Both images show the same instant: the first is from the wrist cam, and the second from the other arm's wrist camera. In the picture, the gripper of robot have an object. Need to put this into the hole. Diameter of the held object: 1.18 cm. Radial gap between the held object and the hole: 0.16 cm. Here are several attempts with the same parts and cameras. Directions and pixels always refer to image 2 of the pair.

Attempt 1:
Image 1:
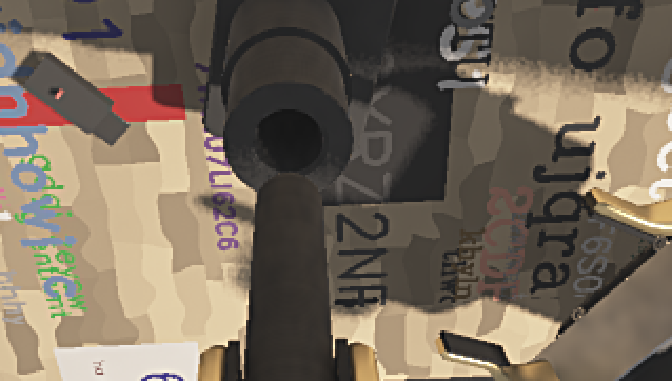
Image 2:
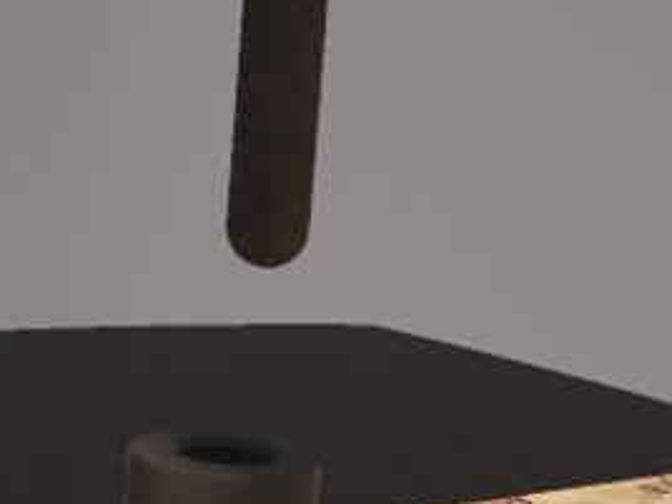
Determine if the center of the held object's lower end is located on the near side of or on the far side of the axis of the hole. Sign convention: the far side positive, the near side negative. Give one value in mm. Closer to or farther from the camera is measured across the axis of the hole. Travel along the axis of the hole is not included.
2.6
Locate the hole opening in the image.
[225, 449]
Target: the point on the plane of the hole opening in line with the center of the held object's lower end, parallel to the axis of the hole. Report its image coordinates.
[248, 447]

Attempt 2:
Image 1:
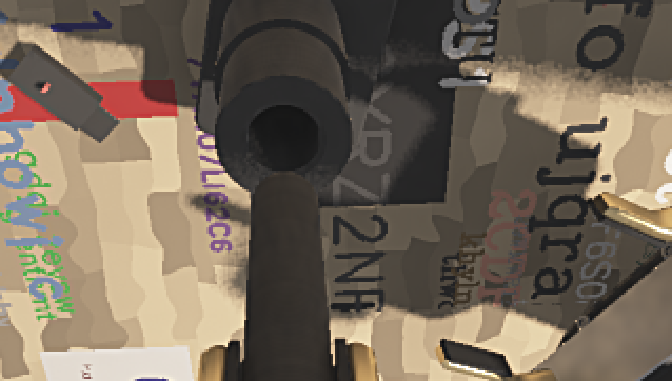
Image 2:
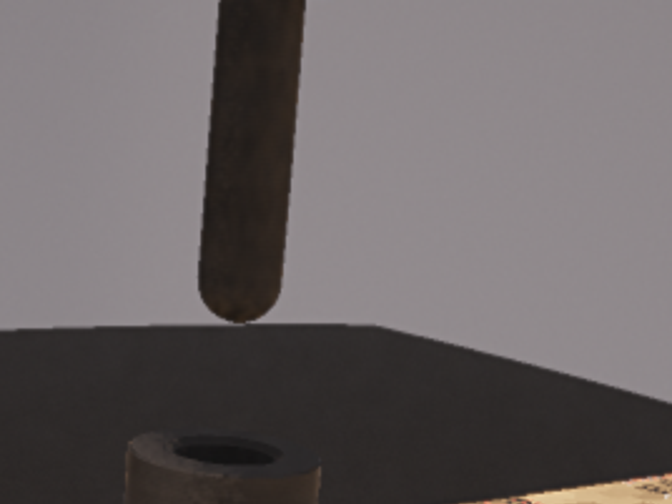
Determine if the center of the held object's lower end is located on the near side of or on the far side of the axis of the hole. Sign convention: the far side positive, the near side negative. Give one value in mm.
0.0
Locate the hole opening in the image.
[225, 449]
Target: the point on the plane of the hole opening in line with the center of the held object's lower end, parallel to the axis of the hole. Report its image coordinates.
[225, 449]

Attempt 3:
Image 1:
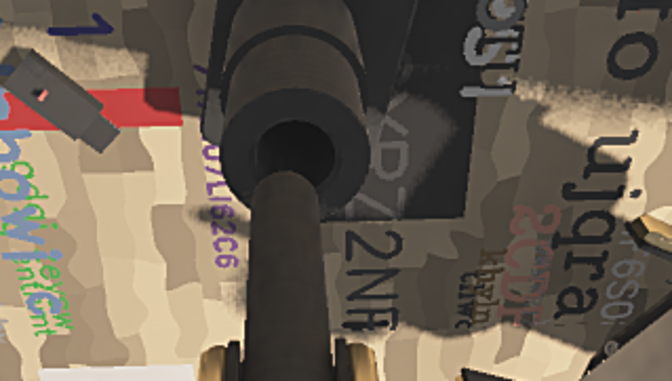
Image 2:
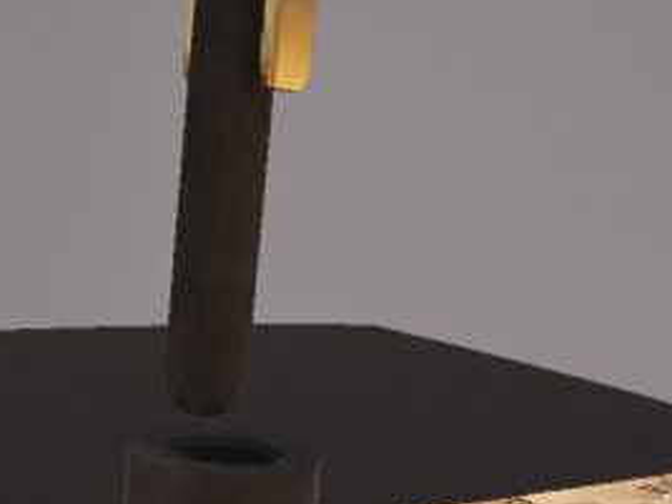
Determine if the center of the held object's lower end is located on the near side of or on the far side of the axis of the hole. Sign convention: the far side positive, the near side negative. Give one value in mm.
-0.2
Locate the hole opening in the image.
[225, 449]
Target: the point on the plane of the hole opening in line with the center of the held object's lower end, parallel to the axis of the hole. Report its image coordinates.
[199, 448]
